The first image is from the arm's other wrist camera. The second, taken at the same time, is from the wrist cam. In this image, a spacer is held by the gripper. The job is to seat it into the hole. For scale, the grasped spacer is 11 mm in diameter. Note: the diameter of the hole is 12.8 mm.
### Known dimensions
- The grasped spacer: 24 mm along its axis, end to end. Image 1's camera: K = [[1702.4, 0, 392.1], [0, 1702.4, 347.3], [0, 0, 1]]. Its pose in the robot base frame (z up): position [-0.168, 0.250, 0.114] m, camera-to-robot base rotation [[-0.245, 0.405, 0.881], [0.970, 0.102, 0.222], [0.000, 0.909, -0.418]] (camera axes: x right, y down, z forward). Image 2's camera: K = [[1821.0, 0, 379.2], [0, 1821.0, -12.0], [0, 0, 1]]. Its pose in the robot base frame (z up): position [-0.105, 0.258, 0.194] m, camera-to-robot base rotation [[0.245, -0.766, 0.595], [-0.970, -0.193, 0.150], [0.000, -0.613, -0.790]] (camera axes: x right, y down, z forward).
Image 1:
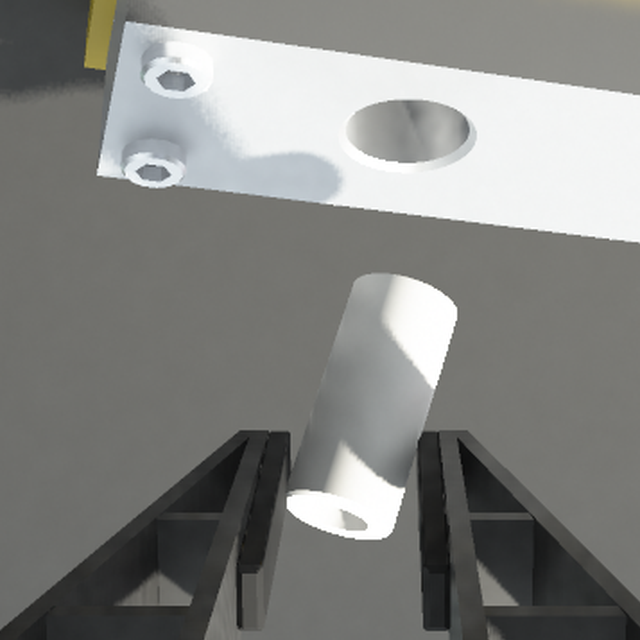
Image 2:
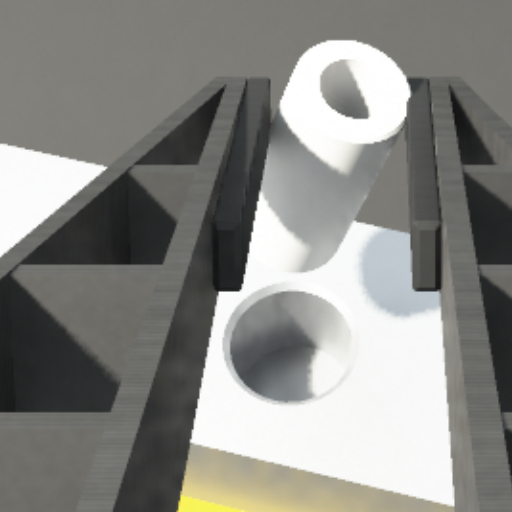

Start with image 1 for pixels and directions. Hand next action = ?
Swing the spacer's tail end 16° right, pivoting on its tip. Shift the spacer 0.0044 m closer to the camera. Then push it straight in.
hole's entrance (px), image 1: (407, 137)
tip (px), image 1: (404, 301)
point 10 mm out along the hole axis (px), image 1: (408, 222)
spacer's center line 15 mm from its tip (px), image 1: (362, 434)
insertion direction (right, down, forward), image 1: [0.00, -0.91, 0.42]
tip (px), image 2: (288, 223)
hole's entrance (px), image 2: (291, 342)
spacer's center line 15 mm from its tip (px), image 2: (327, 142)
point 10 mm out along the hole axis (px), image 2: (287, 295)
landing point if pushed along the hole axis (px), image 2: (295, 304)
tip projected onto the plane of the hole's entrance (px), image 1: (404, 159)
